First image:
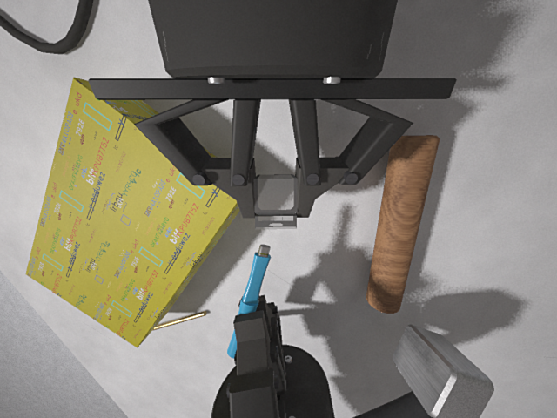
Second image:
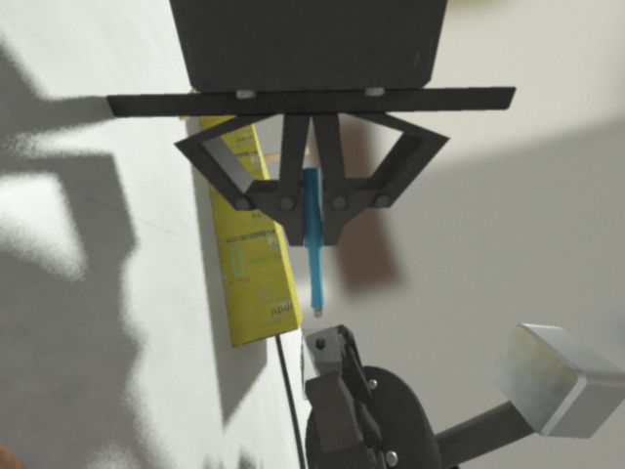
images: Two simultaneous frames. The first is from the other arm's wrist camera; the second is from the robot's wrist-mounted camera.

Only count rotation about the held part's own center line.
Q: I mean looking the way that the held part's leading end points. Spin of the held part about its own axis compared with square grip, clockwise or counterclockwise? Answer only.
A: Clockwise
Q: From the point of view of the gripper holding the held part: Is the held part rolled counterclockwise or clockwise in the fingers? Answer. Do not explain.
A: Clockwise
